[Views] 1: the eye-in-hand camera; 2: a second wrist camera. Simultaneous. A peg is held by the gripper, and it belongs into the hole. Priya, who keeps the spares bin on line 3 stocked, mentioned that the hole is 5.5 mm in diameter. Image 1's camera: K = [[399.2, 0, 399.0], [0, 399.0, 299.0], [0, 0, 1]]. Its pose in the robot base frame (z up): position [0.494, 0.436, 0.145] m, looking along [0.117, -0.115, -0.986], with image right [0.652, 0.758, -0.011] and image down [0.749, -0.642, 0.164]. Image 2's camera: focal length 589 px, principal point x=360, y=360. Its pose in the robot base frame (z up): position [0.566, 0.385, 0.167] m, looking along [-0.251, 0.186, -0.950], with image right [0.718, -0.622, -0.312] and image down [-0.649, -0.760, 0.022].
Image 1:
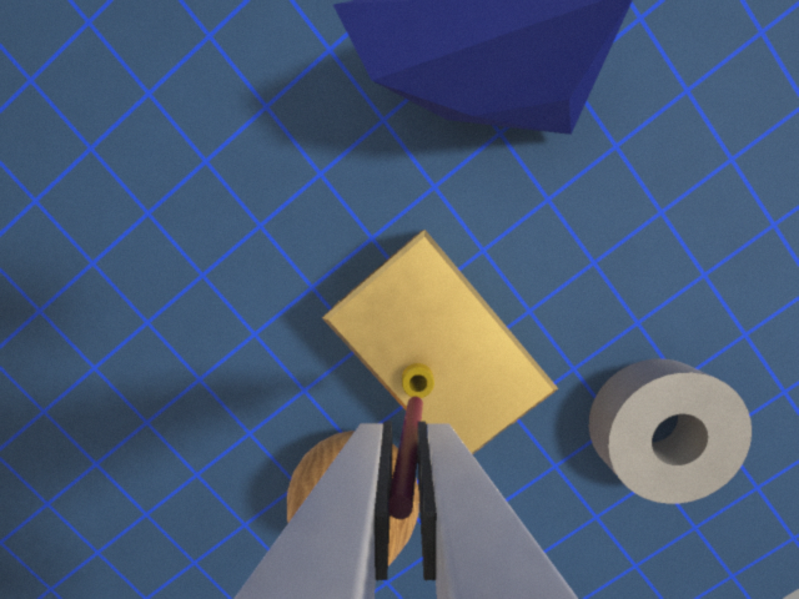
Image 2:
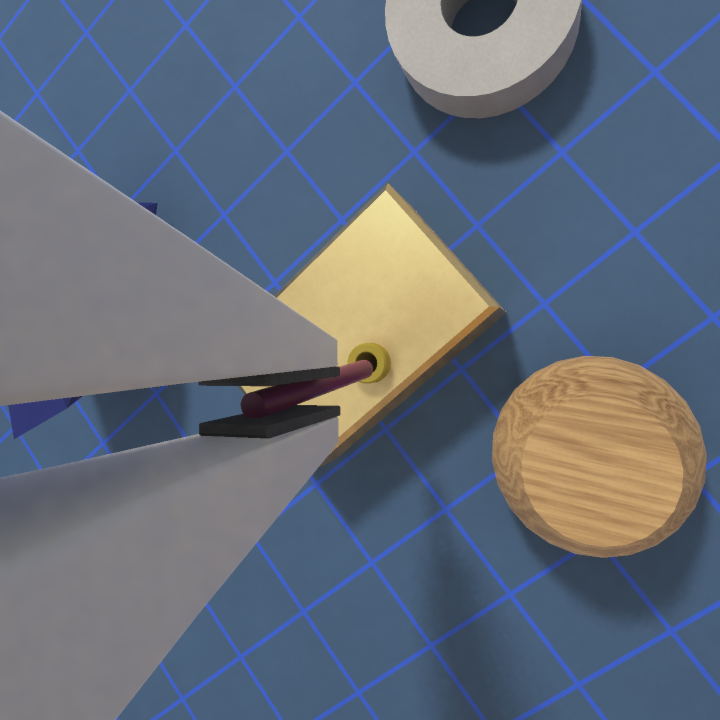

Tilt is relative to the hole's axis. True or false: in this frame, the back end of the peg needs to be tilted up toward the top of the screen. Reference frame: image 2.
True
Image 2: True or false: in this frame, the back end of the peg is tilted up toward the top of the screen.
False
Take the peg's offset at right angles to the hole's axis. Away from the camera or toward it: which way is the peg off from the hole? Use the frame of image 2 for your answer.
toward
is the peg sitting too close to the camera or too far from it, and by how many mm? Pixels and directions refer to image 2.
too close to the camera, 2 mm
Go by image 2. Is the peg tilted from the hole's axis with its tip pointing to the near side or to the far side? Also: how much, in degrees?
near side, 4 degrees
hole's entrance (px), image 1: x=418, y=383
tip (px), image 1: x=415, y=403
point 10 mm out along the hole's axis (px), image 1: x=419, y=396
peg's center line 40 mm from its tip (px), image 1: x=403, y=482
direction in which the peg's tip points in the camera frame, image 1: [0.09, -0.10, 0.99]
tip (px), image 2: x=364, y=369
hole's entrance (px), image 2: x=366, y=363
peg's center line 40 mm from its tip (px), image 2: x=276, y=398
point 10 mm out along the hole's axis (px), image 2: x=352, y=364
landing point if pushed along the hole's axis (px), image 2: x=375, y=367
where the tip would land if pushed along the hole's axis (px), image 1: x=414, y=391
